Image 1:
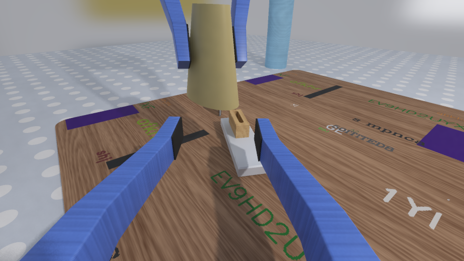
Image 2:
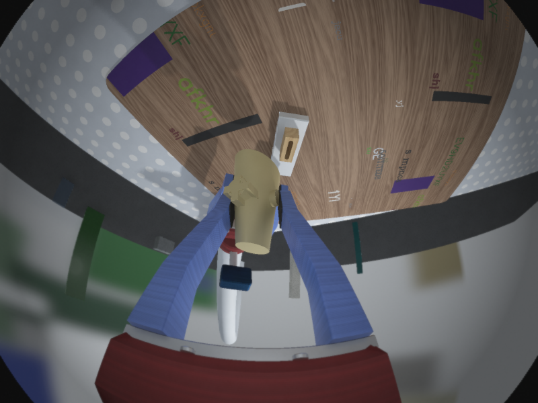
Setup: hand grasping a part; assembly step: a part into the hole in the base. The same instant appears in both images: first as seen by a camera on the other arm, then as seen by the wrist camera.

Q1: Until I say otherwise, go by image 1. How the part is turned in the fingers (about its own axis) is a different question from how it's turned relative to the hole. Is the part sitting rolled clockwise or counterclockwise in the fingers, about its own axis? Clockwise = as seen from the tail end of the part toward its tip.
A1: counterclockwise

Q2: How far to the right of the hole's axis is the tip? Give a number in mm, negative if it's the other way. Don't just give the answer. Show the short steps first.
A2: Tip at (211, 111), hole at (238, 116)
Gap along the axis ≈ 10.3 mm
Pushed straight in, it lands at (212, 121)
Its miss has a component of 26.5 px left
Scale that way ≈ 1.09 px/mm
Offset = 26.5 / 1.09 = 24.3 mm
Final answer: -24.3

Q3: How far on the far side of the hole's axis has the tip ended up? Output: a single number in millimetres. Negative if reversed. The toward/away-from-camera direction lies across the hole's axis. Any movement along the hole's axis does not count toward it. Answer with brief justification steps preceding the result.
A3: Image 1: tip at (211, 111), hole at (238, 116)
Image 2: tip at (259, 160), hole at (288, 150)
Let g be the gap along the axis, d the offset away from image 1's camera, and s the offset to the right in image 1
s ≈ -24.3 mm
In image 1 it looks 3.9 mm out along the axis: 0.9 g + 0.44 d + 0.03 s = 3.9
In image 2 it looks 8.1 mm out along the axis: 0.72 g - 0.65 d + 0.26 s = 8.1
Solving: g = 10.4 mm, d = -10.7 mm
Final answer: -10.7

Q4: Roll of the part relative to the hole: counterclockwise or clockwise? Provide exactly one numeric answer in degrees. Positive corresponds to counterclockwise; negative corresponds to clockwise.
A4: 29
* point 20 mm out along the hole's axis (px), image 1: (239, 96)
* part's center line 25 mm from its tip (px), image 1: (211, 83)
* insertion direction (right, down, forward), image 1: [-0.02, 0.87, 0.49]
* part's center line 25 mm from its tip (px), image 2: (257, 183)
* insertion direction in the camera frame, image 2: [0.05, -0.87, 0.48]
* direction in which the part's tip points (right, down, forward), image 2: [0.03, -0.88, 0.48]
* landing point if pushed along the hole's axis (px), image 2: (260, 152)

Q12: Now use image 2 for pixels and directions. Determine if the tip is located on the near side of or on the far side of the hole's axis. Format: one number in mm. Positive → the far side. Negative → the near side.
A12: 3.8

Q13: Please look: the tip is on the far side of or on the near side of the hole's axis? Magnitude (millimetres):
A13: far side, 3.8 mm
